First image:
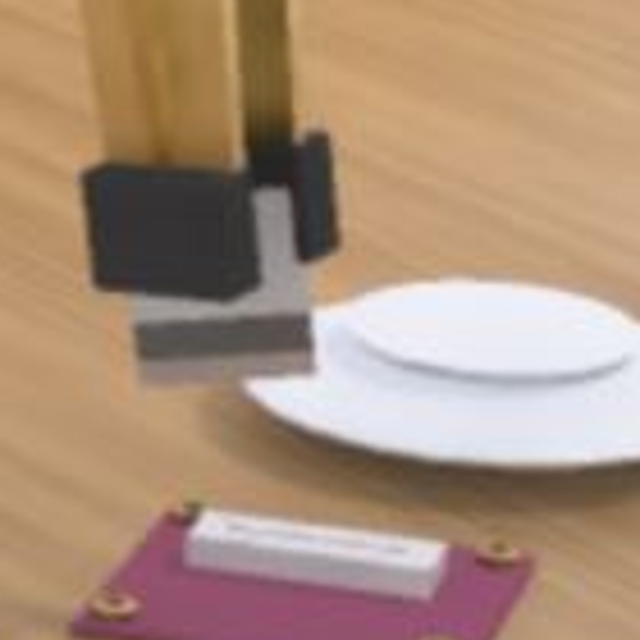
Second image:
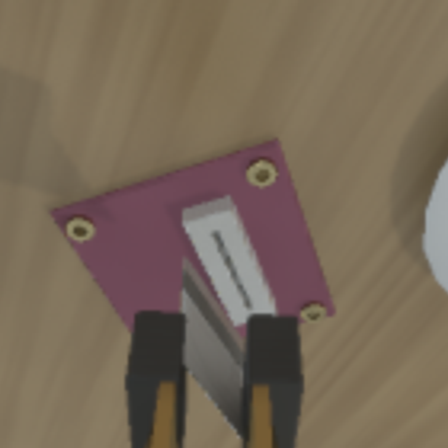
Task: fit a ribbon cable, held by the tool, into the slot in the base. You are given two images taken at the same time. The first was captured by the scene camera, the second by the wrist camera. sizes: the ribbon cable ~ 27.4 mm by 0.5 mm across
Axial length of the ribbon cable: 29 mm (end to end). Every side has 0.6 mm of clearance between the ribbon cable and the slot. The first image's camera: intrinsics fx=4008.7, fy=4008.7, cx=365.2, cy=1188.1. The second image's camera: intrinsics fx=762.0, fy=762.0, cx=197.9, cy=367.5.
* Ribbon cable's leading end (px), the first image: (228, 381)
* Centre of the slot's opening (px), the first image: (316, 538)
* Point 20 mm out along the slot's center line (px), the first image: (323, 413)
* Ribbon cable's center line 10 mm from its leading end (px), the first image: (221, 317)
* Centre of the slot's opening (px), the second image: (233, 273)
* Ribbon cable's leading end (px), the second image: (216, 303)
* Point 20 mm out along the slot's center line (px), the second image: (237, 335)
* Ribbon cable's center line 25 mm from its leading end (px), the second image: (213, 388)
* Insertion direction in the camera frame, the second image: [-0.03, -0.79, 0.61]
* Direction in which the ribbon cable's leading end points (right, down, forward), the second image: [0.04, -0.70, 0.71]
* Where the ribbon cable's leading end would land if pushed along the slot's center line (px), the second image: (212, 230)
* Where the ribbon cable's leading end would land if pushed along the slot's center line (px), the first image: (222, 525)
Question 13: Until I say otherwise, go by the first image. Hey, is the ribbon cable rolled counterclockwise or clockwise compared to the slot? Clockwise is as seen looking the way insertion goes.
Counterclockwise
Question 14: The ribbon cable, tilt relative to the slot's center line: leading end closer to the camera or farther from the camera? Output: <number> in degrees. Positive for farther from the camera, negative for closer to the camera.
-1
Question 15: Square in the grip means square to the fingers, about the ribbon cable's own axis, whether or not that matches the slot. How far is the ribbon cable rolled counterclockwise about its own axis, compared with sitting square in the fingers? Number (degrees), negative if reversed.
29
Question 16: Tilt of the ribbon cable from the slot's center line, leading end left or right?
Right
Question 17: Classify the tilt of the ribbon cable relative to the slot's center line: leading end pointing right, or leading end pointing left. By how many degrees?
Right, 8°
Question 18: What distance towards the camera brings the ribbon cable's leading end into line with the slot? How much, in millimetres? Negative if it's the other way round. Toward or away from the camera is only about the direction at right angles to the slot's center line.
3.4
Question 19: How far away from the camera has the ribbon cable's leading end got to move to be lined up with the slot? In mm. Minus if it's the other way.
-3.4
